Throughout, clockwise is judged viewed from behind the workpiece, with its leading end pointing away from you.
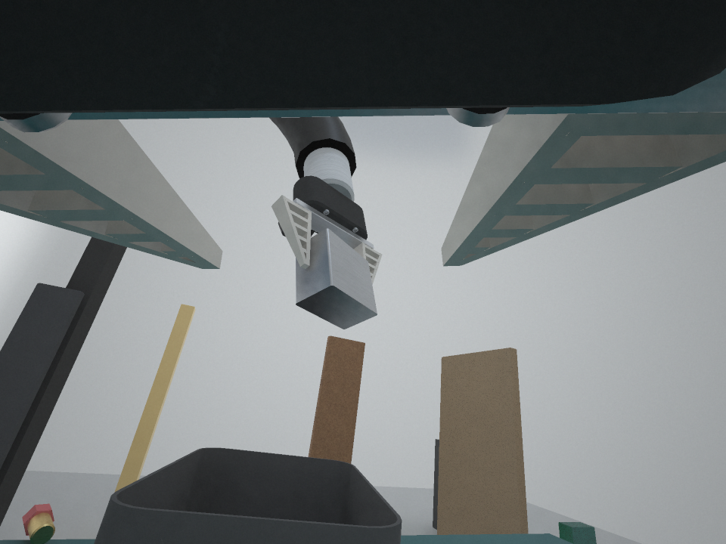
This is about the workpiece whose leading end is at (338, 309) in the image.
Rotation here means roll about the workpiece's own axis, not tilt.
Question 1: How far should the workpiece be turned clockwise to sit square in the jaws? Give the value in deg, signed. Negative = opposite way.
10
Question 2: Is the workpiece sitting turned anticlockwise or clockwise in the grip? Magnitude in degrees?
10 degrees anticlockwise
